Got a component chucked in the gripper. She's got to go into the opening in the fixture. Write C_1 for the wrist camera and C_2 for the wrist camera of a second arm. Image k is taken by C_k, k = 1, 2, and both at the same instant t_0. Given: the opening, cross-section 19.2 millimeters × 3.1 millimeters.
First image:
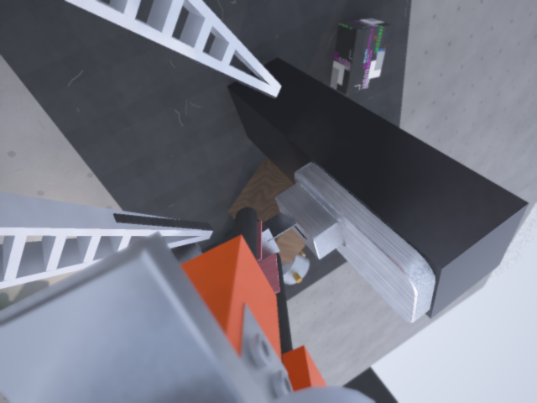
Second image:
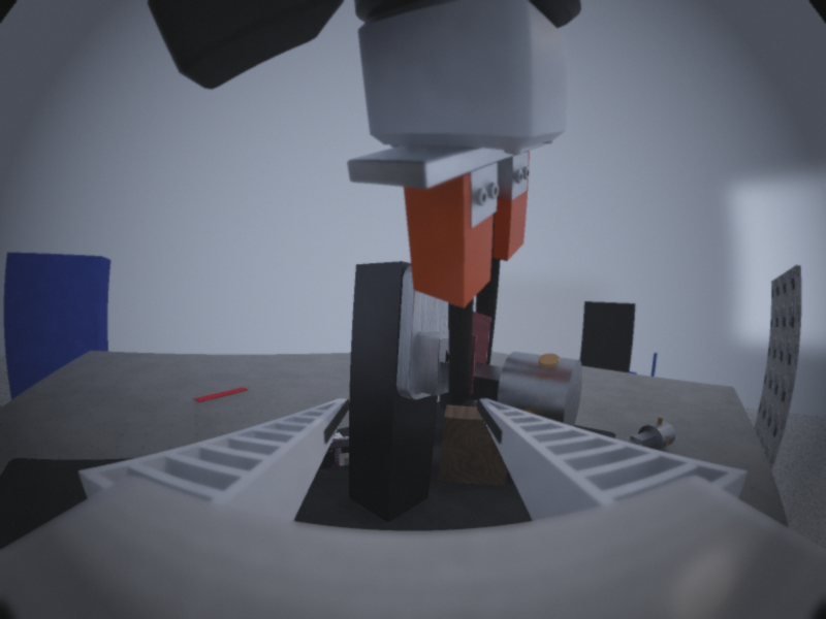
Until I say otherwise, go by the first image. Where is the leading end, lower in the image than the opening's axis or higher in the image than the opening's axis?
higher
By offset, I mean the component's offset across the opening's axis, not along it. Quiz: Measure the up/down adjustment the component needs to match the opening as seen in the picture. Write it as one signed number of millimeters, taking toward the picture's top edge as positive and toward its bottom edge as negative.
-4.9 mm
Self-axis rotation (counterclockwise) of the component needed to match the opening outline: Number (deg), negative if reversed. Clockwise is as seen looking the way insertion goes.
-25.0
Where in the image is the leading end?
(289, 219)
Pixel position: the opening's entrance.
(296, 227)
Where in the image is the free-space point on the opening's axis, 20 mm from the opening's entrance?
(260, 251)
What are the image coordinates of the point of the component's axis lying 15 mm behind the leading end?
(262, 236)
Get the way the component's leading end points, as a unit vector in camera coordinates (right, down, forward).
[0.84, -0.50, 0.19]
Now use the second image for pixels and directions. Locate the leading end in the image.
(443, 374)
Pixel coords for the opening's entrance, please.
(446, 366)
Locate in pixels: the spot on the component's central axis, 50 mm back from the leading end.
(526, 391)
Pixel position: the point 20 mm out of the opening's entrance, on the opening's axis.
(477, 371)
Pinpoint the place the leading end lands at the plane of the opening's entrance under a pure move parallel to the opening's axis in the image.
(443, 374)
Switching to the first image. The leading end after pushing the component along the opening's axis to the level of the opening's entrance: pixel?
(290, 219)
